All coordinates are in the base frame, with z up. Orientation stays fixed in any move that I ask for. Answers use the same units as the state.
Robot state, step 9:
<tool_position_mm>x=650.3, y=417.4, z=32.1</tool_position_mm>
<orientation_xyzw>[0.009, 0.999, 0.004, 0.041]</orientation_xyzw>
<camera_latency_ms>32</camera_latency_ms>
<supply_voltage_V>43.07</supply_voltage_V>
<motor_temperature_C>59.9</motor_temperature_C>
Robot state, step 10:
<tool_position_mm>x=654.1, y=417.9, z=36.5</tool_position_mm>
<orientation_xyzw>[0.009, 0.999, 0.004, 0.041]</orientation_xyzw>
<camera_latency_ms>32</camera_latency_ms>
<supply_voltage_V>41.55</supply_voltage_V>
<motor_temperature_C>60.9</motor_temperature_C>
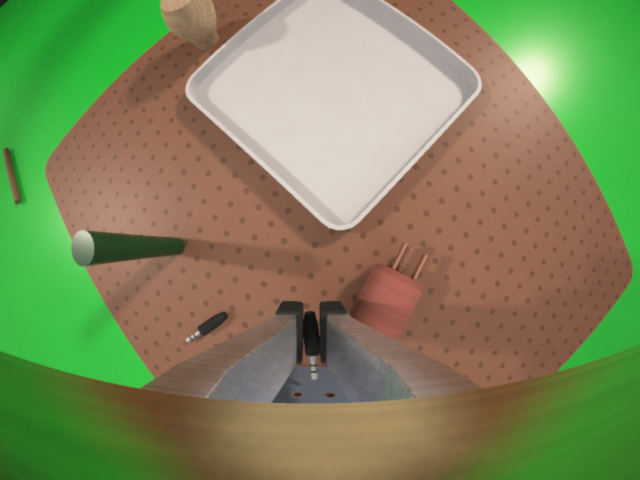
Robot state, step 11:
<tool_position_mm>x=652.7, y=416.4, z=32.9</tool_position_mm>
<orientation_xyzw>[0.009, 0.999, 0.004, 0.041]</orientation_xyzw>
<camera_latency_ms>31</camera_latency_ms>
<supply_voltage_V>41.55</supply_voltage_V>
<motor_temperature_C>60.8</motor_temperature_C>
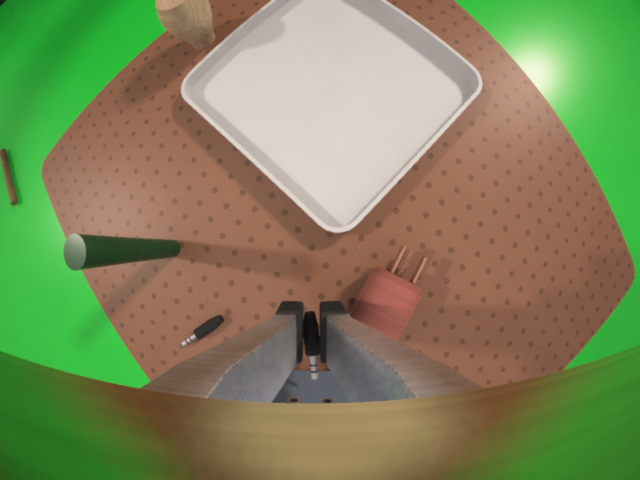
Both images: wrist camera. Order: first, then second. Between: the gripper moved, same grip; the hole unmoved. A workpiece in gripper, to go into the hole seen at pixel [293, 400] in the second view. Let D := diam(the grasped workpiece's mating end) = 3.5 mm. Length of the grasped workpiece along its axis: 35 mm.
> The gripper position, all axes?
x=652.7, y=416.4, z=32.9
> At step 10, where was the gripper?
x=654.1, y=417.9, z=36.5
